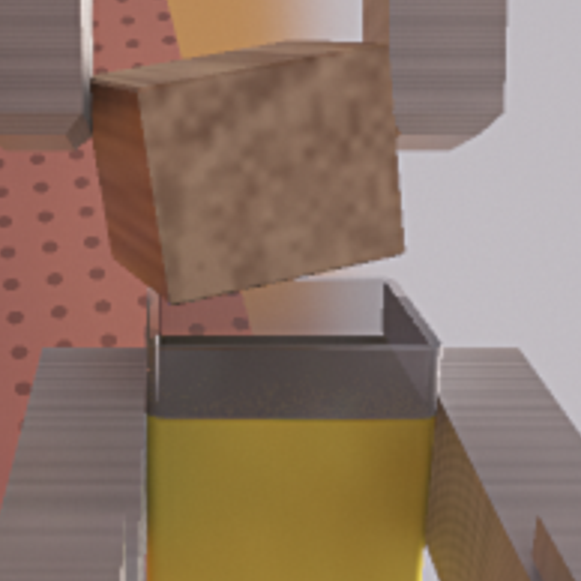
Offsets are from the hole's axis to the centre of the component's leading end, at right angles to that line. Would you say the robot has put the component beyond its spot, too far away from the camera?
Yes
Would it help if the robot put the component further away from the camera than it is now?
No
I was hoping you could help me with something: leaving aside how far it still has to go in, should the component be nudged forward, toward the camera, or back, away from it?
forward
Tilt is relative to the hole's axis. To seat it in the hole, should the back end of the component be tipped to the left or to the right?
right
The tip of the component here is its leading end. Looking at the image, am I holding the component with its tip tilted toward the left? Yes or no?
No
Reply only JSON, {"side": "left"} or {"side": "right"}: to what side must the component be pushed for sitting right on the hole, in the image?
{"side": "right"}
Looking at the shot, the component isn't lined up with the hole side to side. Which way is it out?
Left
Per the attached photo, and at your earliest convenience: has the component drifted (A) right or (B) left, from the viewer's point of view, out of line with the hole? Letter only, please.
B
